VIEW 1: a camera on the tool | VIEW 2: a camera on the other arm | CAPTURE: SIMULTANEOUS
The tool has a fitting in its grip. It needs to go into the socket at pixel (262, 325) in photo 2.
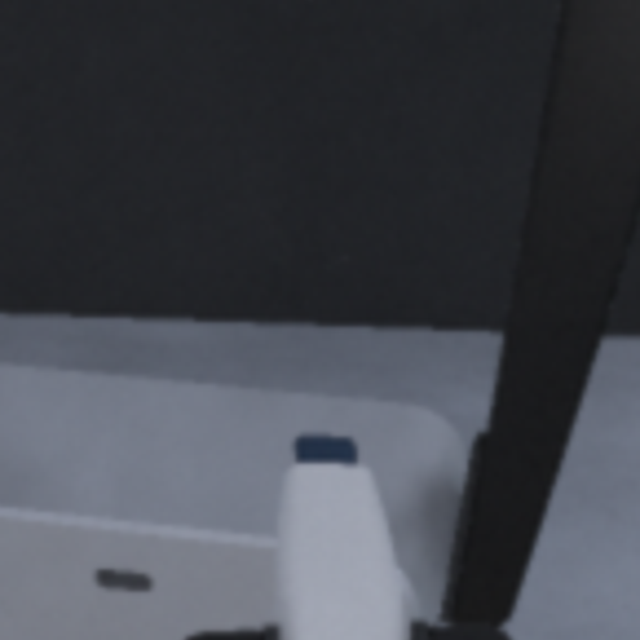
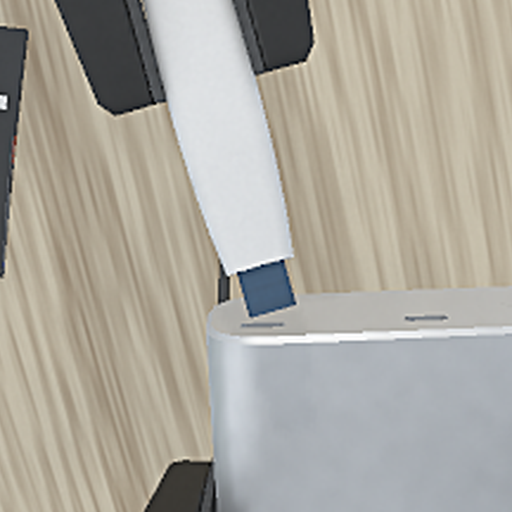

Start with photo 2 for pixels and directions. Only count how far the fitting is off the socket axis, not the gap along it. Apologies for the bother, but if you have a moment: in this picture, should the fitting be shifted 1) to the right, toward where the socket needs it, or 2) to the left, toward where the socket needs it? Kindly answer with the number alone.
2
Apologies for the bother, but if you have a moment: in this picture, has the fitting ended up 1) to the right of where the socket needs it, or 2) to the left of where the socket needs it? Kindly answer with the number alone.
1
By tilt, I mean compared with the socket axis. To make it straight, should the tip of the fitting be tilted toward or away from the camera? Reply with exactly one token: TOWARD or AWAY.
AWAY
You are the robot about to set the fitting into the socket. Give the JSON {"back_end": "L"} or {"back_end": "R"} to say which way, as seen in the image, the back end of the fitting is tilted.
{"back_end": "L"}
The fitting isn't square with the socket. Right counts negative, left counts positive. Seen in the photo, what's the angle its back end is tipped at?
14°
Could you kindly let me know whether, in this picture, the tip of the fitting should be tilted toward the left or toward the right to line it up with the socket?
The tip should be tilted toward the left.
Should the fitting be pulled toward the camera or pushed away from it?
pushed
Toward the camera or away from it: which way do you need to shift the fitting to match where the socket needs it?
Away
